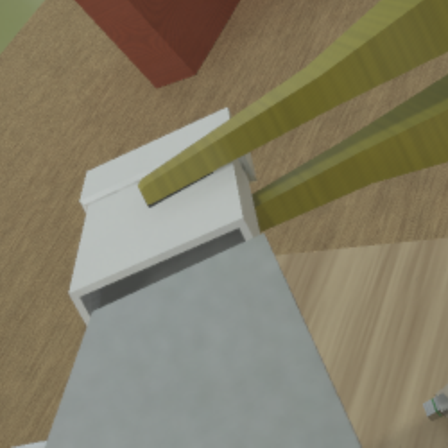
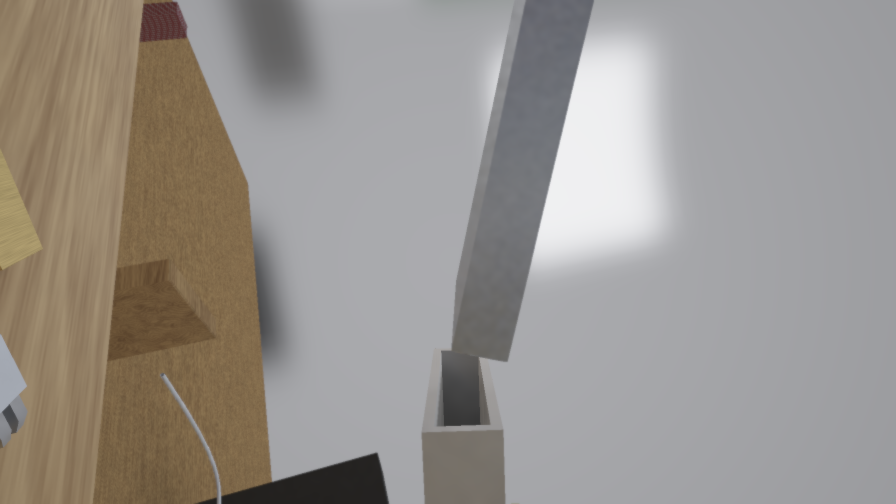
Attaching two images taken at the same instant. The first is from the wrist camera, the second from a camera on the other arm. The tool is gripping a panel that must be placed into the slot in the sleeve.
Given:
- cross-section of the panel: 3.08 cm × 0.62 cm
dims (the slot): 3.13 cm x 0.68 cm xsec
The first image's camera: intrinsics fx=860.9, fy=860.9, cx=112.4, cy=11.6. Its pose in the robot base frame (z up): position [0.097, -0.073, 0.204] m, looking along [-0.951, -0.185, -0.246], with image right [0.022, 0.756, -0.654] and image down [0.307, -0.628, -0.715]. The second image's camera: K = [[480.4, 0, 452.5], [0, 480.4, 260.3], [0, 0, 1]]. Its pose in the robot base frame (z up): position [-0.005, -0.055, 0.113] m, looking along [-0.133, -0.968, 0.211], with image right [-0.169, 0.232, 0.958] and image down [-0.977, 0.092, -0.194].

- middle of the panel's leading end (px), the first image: (186, 289)
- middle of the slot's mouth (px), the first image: (166, 278)
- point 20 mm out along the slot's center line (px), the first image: (165, 345)
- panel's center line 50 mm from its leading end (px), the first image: (187, 420)
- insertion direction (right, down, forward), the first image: [0.07, -0.21, 0.98]
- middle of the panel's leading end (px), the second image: (475, 313)
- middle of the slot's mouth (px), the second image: (460, 379)
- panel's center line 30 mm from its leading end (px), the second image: (524, 91)
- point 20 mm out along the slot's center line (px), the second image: (455, 248)
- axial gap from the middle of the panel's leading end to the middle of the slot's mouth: 11.2 mm
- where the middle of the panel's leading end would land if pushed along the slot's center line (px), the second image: (478, 391)
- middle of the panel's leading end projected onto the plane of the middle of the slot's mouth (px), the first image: (185, 256)
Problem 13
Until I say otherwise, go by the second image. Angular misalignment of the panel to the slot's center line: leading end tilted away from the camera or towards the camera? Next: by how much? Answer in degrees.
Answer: away, 5.7°
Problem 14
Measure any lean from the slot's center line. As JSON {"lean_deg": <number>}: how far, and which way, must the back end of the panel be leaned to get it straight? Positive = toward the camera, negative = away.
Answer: {"lean_deg": -5.7}
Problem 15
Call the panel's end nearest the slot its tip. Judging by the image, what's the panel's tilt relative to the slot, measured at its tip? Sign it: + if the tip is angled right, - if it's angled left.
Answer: -13.5°
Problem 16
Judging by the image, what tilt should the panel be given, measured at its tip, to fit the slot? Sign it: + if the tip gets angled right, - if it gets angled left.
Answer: 13.5°
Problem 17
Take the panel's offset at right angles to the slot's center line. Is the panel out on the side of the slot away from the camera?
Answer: No
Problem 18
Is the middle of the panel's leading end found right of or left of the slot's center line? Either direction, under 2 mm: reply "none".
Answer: right
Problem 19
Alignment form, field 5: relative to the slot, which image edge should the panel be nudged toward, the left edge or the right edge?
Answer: Left edge
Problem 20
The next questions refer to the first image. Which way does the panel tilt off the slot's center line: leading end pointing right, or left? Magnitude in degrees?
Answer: right, 0.6°
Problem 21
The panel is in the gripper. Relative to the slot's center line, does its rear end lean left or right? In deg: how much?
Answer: left, 0.6°
